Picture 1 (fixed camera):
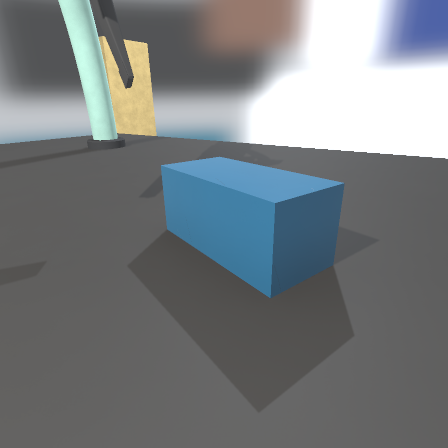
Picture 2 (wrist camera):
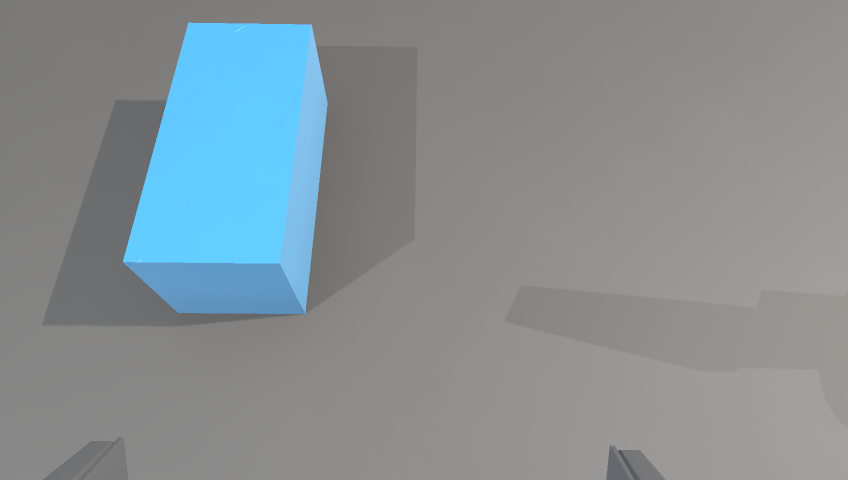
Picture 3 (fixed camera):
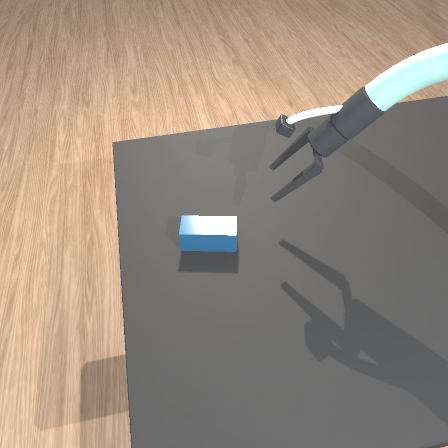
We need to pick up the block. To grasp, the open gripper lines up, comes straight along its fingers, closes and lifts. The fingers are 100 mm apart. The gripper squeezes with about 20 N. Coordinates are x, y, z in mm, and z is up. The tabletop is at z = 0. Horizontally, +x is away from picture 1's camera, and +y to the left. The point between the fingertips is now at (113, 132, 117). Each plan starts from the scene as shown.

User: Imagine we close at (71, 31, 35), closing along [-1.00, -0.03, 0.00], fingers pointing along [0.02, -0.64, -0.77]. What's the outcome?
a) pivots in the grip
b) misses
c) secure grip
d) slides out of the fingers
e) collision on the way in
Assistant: d

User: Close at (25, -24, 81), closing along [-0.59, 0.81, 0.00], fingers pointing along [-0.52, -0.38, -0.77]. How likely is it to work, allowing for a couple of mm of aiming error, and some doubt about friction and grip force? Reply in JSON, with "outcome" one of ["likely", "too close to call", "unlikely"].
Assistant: {"outcome": "unlikely"}

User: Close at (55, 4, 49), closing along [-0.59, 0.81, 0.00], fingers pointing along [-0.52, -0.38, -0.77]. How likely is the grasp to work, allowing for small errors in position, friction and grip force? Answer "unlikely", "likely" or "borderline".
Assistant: likely

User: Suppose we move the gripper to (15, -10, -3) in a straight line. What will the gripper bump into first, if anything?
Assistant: The block

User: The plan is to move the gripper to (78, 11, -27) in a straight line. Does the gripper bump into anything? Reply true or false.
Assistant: true

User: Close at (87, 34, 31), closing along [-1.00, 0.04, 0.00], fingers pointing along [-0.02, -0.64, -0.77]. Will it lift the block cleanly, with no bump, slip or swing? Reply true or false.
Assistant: false

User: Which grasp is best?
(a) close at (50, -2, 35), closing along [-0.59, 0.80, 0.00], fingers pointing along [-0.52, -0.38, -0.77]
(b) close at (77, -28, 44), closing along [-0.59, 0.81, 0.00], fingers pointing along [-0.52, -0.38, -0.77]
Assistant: (a)

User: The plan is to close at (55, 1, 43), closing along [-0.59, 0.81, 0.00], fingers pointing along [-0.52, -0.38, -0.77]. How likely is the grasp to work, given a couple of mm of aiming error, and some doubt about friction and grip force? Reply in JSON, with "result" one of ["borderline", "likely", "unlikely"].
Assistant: {"result": "likely"}

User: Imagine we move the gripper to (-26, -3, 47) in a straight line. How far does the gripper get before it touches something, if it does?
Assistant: About 171 mm

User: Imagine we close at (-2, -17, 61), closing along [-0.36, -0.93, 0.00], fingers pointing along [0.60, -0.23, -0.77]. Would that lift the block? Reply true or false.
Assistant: false

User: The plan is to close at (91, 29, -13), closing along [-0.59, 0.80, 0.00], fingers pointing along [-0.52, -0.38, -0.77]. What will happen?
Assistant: A finger hits the table on the way in.

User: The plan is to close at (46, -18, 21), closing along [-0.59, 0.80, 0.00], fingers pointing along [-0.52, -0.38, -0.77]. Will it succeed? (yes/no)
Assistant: yes
